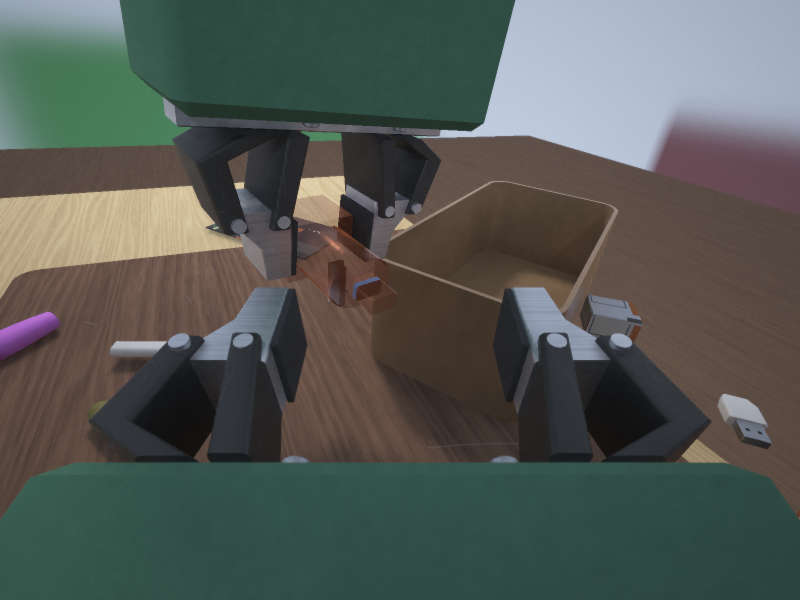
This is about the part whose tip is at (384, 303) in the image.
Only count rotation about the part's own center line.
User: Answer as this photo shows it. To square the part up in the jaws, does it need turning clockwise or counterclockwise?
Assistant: Clockwise

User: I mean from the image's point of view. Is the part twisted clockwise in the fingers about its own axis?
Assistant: No

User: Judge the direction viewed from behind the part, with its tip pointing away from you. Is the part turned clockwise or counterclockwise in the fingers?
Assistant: Clockwise
